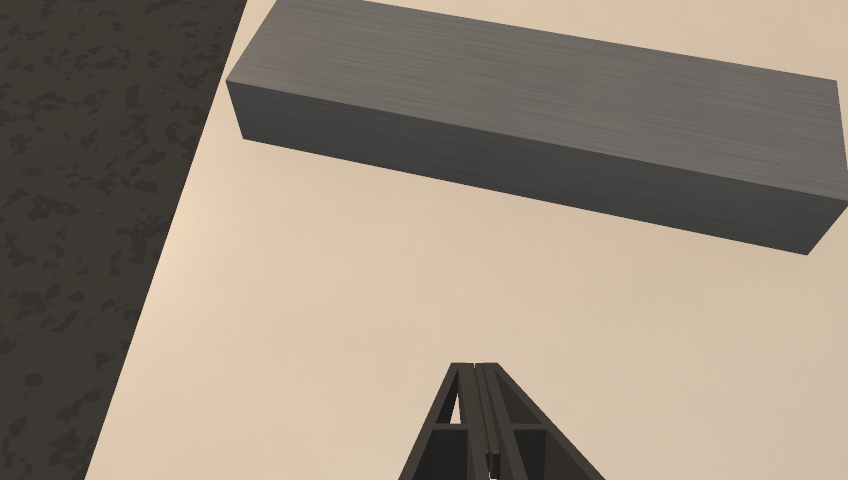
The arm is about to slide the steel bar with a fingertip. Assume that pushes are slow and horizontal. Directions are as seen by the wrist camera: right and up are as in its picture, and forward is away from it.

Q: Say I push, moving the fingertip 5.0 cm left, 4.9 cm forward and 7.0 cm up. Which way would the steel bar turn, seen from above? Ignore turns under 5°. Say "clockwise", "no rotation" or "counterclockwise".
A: clockwise
